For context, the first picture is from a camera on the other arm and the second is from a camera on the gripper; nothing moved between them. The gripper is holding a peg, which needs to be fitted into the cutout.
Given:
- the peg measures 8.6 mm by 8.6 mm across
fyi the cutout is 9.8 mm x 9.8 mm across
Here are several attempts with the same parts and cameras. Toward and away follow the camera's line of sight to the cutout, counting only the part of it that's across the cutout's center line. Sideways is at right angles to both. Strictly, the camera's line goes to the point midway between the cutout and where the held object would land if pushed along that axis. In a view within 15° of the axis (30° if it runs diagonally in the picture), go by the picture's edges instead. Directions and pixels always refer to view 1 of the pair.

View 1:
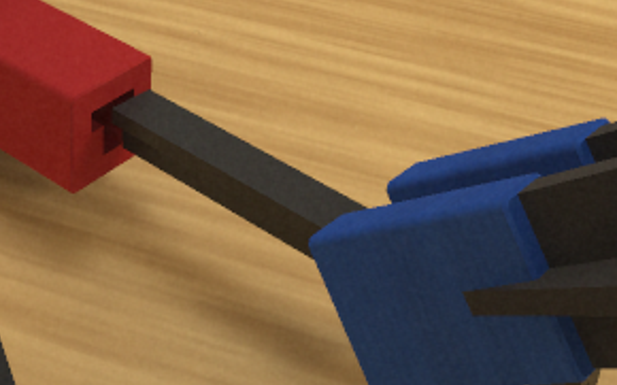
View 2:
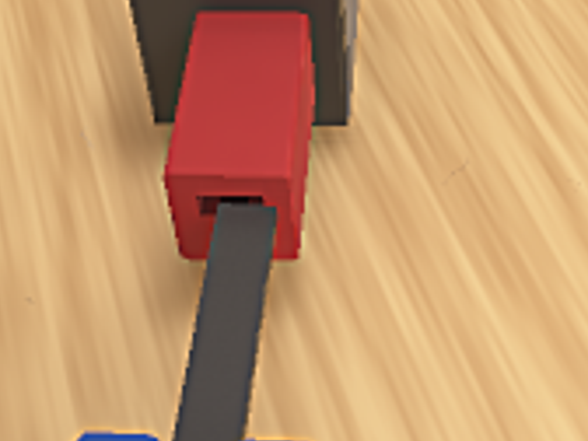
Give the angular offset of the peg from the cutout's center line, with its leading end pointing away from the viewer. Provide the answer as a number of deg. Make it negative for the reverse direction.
+1
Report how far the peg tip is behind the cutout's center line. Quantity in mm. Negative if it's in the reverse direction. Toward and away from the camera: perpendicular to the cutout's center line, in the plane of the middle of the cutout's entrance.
+2
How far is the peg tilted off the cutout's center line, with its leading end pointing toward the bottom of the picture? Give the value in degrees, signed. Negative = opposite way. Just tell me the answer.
-1
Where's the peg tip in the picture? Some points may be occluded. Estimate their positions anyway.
(129, 121)
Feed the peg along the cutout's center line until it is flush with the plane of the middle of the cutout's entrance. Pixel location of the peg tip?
(124, 118)
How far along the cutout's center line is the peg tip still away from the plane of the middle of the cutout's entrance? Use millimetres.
1 mm

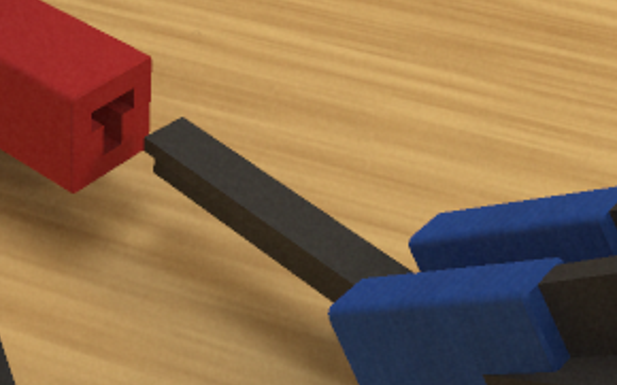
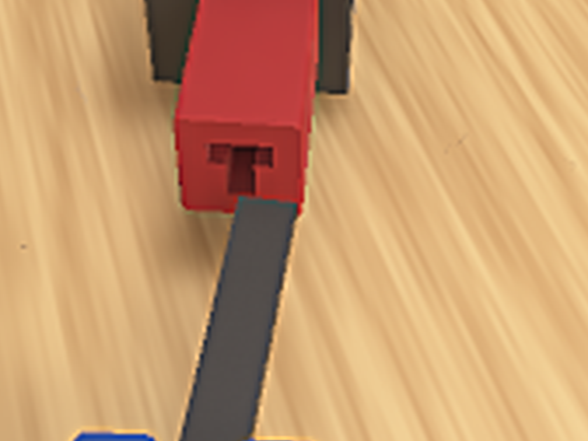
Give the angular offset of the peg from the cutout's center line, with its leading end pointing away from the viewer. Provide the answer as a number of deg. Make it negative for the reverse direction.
+1
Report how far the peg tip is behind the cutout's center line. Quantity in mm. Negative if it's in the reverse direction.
+6
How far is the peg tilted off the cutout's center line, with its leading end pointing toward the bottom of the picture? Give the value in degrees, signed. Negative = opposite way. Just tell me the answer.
-5
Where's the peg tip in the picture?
(161, 147)
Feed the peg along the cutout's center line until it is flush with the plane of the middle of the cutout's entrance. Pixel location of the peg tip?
(132, 131)
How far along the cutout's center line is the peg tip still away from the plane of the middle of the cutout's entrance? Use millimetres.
6 mm

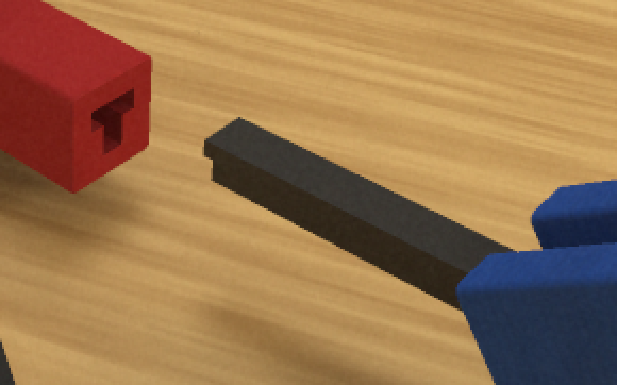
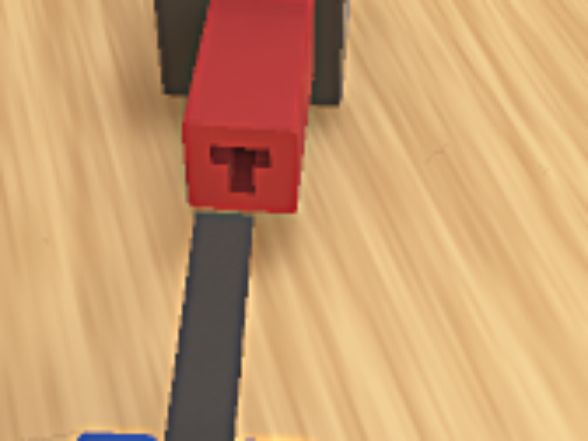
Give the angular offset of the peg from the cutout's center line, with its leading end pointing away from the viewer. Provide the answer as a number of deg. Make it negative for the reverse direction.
-2
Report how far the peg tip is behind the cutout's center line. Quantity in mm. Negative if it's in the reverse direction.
-4
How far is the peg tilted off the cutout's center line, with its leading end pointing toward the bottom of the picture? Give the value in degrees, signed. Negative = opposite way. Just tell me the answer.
+1
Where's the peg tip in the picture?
(219, 152)
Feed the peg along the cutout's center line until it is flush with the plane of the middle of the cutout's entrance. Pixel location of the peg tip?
(113, 94)
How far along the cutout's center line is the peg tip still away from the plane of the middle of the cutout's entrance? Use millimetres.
22 mm
